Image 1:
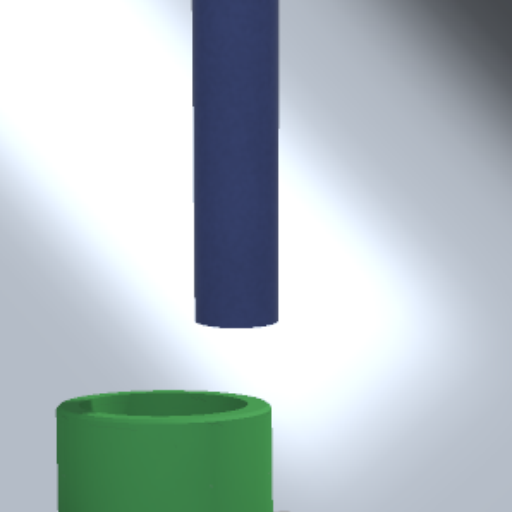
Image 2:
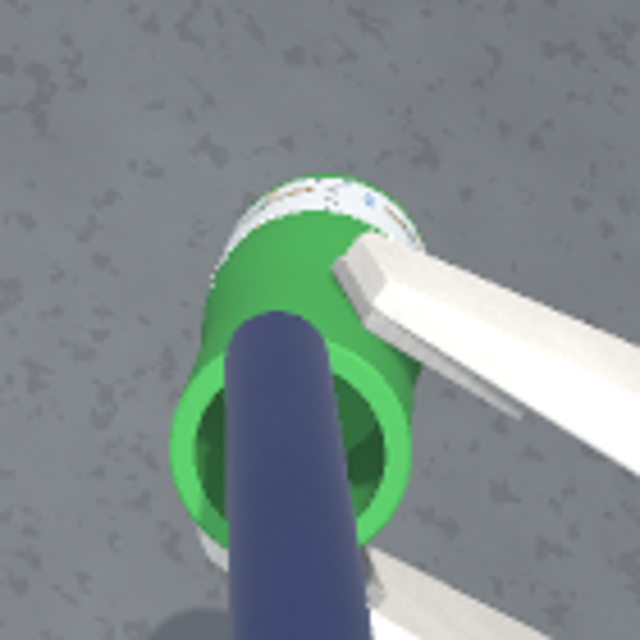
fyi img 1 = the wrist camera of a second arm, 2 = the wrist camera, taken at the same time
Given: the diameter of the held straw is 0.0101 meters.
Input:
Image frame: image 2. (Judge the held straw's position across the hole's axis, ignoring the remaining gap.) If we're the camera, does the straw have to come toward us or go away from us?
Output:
away from us
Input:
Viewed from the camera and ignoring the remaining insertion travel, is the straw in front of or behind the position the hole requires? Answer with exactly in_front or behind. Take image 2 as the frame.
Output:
in_front
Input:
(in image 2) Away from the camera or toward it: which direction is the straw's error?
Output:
Toward the camera.
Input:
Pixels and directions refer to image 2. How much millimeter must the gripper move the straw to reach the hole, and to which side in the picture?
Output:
3 mm to the right
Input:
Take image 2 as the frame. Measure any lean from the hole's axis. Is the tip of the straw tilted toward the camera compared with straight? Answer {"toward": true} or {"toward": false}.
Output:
{"toward": true}
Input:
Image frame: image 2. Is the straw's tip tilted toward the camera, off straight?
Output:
Yes.
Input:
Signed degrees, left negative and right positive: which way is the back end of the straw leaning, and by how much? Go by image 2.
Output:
+6°
